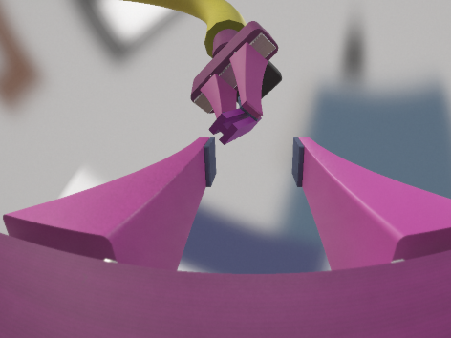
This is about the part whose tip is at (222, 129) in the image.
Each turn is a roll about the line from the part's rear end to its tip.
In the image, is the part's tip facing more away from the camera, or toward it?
Toward
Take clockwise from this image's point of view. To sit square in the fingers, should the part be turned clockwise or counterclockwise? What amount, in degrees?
Clockwise, 6°
